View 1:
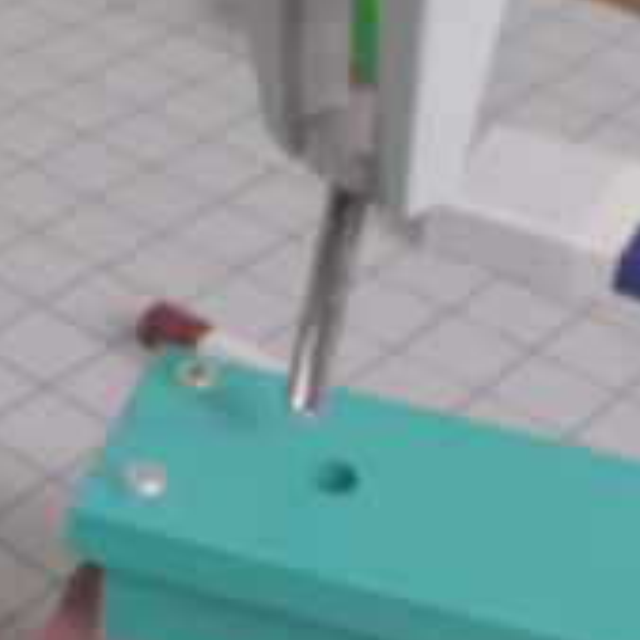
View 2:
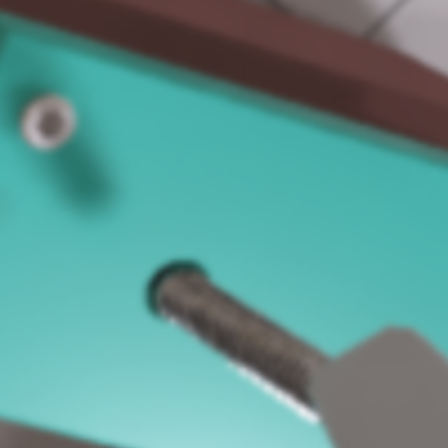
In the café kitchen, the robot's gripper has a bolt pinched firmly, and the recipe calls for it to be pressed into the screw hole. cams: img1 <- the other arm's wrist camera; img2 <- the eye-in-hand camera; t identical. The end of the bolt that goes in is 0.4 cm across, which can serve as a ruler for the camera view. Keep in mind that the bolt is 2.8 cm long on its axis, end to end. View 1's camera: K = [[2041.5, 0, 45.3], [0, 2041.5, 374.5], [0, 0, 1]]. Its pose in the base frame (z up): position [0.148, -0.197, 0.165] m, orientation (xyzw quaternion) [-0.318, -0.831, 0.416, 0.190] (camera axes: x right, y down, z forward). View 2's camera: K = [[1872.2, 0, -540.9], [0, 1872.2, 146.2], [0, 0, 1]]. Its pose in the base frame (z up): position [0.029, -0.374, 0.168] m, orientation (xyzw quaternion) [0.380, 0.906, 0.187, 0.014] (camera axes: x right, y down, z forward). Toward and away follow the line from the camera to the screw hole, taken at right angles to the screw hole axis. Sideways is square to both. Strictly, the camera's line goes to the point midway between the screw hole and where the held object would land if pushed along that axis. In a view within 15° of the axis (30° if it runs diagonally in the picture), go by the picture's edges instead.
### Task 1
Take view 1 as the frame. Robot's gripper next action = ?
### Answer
Swing the bolt's rear end 3° left and 4° toward the camera, pivoting on its tip. Move the bolt 3.7 mm right and 2.1 mm toward the camera. Then guide it straight in.
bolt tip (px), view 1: (302, 405)
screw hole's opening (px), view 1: (331, 477)
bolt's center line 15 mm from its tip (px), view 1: (333, 264)
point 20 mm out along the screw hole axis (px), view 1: (361, 299)
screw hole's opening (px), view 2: (177, 290)
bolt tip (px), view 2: (180, 294)
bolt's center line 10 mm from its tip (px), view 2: (263, 349)
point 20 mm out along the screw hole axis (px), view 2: (323, 419)
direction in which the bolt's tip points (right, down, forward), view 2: [-0.18, -0.29, 0.94]
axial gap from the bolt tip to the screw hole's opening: 6.2 mm
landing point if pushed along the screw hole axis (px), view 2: (141, 259)
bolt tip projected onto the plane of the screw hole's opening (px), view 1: (294, 457)
